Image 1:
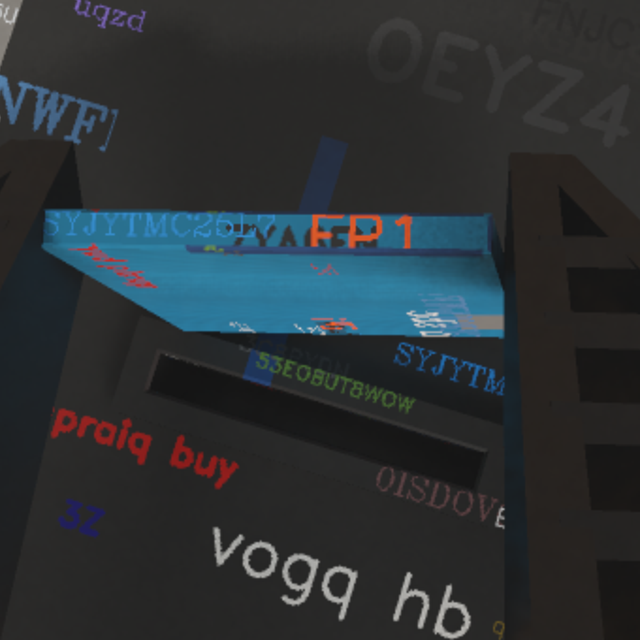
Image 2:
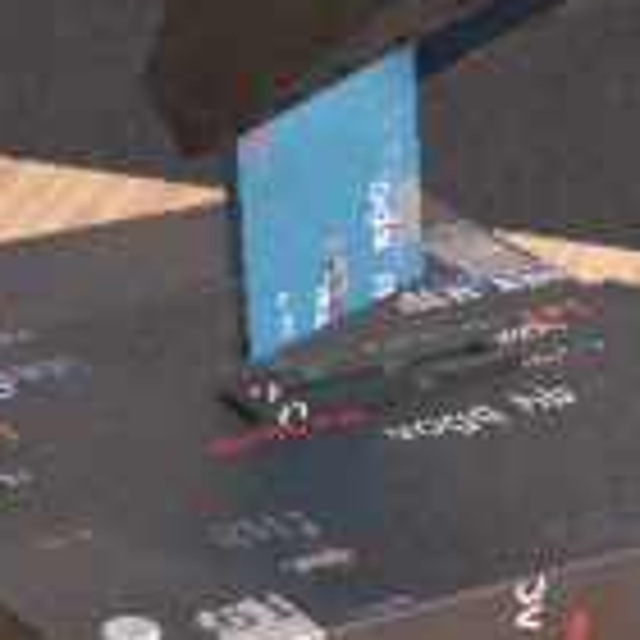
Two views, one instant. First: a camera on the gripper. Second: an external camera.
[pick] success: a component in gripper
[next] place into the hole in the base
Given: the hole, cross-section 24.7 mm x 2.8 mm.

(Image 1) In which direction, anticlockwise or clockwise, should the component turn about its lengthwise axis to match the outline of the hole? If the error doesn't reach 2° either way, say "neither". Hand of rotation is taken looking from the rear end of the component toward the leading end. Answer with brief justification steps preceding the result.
Across its leading end, its midline runs from [349, 334] to [350, 305]
Matched to the hole, that would run from [345, 334] to [354, 306]
So it's rolled about 15° anticlockwise
Final answer: clockwise
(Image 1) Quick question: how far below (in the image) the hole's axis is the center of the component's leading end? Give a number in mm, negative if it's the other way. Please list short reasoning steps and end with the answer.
Leading end at [350, 320], hole at [315, 420]
Gap along the axis ≈ 2.3 mm
Pushed straight in, it lands at [352, 323]
Its miss has a component of 97.6 px toward the top of the picture
Scale that way ≈ 13.78 px/mm
Offset = 97.6 / 13.78 = 7.1 mm
Final answer: -7.1
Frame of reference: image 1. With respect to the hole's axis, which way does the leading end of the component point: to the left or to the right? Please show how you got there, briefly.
Leading end at [350, 320]
30 mm back along its center line: [269, 237]
If it were straight, that would be at [315, 268]
The difference has a component of 46.2 px to the left
At about 18.69 px/mm, that's 46.2 / 18.69 = 2.5 mm
Its rear end leans asin(2.5 / 30) = 5° that way, so its leading end points to the right
Final answer: right
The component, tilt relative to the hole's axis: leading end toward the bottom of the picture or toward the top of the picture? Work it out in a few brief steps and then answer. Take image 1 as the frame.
Leading end at [350, 320]
30 mm back along its center line: [269, 237]
If it were straight, that would be at [315, 268]
The difference has a component of 31.7 px toward the top of the picture
At about 18.57 px/mm, that's 31.7 / 18.57 = 1.7 mm
Its rear end leans asin(1.7 / 30) = 3° that way, so its leading end points toward the bottom of the picture
Final answer: down
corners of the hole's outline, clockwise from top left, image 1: [159, 352], [484, 452], [473, 489], [148, 389]
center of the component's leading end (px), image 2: [331, 316]
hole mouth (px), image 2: [371, 369]
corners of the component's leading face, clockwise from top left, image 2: [235, 358], [406, 271], [423, 276], [252, 363]
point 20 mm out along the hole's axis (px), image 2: [382, 162]
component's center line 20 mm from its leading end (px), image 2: [319, 114]
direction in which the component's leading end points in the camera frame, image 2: [0.04, 0.91, 0.42]
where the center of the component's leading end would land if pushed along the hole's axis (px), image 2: [330, 339]
